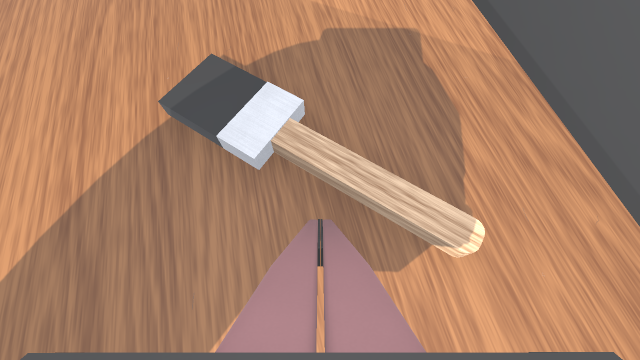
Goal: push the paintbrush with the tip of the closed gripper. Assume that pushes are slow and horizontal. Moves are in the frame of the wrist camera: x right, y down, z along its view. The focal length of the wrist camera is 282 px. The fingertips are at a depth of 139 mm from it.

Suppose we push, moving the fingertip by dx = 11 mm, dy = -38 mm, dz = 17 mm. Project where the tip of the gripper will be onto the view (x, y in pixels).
(340, 153)

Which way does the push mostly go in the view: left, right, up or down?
up

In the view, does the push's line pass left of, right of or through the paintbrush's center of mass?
Right of it

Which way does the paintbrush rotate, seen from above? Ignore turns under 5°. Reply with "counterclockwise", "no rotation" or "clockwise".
counterclockwise

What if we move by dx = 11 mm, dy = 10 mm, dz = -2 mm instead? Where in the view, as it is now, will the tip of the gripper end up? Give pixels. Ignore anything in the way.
(342, 246)
